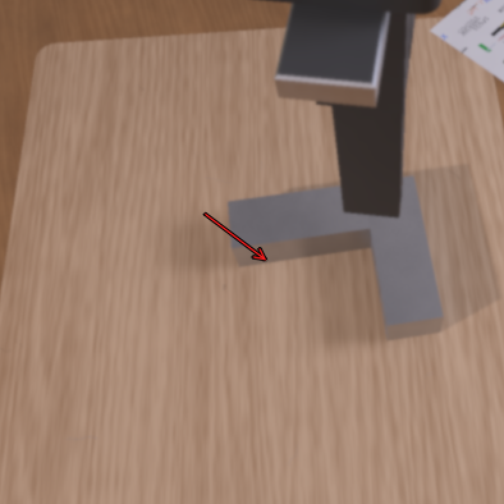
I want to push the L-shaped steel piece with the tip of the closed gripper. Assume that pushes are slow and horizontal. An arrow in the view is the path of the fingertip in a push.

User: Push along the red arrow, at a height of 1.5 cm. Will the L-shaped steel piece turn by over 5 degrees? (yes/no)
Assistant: yes
